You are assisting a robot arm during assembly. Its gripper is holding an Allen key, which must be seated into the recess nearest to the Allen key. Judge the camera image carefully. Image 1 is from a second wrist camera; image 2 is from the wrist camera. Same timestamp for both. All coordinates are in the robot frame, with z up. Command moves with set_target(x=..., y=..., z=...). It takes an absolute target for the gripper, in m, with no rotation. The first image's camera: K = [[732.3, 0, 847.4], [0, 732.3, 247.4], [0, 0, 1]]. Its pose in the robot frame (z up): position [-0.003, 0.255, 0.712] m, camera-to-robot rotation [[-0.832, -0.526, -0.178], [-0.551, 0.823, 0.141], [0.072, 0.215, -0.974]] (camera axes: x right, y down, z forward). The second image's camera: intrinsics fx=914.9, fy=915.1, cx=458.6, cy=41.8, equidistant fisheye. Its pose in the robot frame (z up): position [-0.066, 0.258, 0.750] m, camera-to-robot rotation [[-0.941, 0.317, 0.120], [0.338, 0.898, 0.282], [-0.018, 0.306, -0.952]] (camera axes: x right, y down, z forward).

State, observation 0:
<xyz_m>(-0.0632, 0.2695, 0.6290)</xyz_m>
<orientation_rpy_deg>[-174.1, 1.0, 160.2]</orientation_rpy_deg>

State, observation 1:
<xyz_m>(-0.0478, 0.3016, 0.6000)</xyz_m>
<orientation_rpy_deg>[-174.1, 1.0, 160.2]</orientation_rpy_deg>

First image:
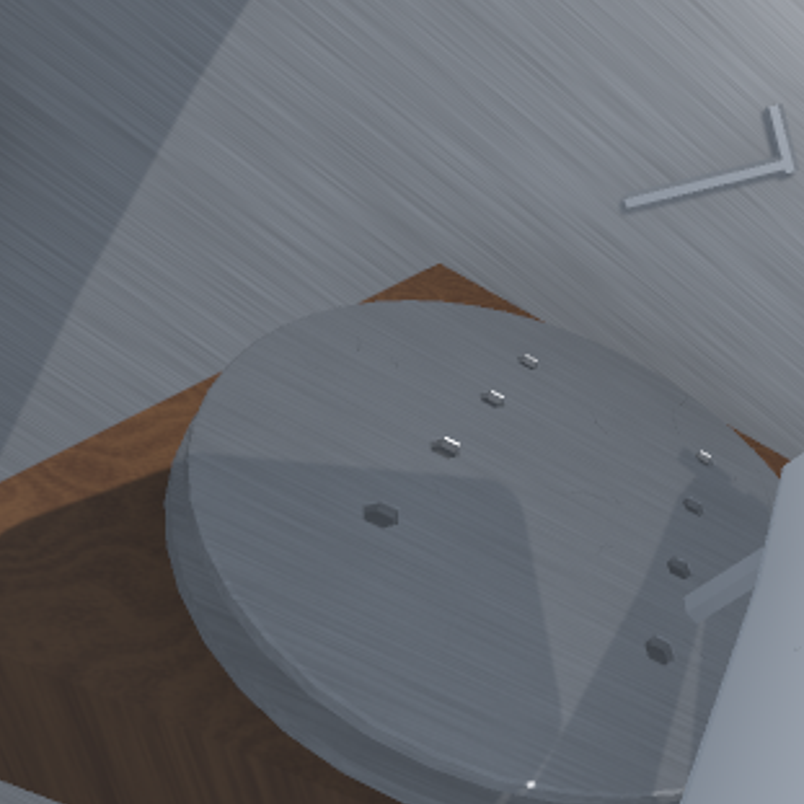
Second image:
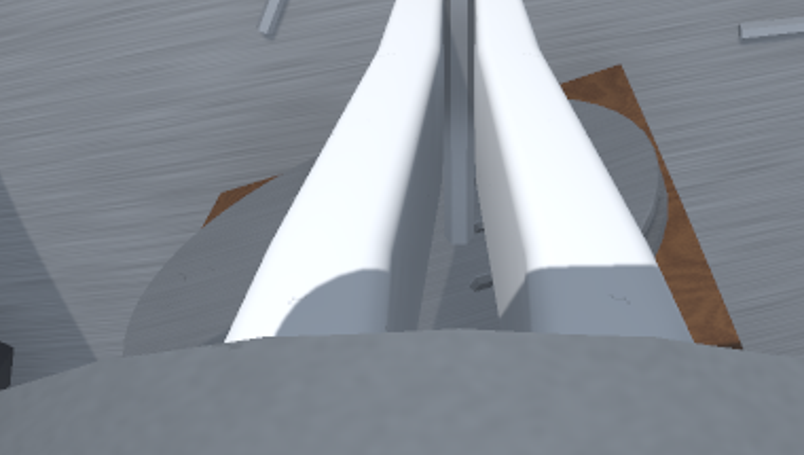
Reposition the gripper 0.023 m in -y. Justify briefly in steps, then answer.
Now at (-0.0478, 0.3016, 0.6000)
Move by (0.0000, -0.0230, 0.0000)
x: -0.0478 + 0.0000 = -0.0478
y: 0.3016 - 0.0230 = 0.2786
z: 0.6000 + 0.0000 = 0.6000
Final answer: set_target(x=-0.0478, y=0.2786, z=0.6000)
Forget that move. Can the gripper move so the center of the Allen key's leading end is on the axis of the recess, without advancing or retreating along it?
set_target(x=-0.0481, y=0.3016, z=0.5966)
